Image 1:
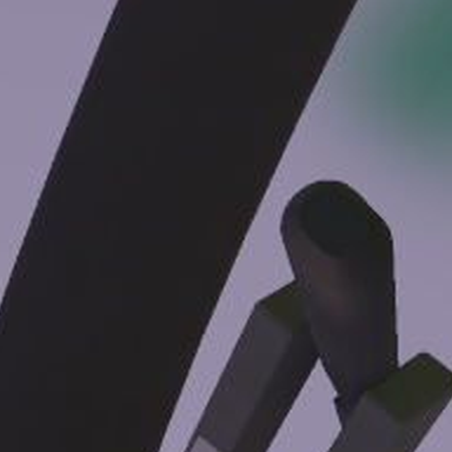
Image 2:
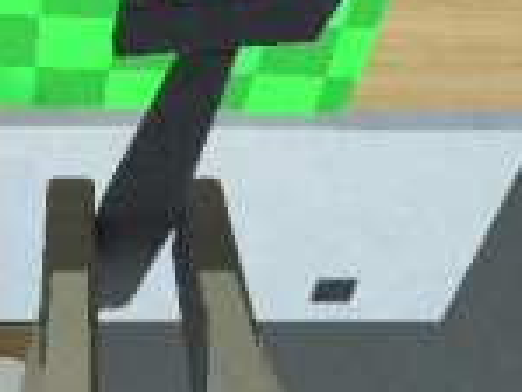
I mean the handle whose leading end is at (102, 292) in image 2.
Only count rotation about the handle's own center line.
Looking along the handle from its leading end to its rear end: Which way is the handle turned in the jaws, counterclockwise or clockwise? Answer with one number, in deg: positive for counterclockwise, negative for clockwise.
-6

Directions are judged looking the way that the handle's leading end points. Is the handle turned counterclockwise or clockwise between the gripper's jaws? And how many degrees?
6° counterclockwise

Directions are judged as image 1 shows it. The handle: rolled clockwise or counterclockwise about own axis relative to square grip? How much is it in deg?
6° clockwise

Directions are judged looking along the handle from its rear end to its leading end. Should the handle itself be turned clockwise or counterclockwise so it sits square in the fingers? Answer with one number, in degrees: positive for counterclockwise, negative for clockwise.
-6
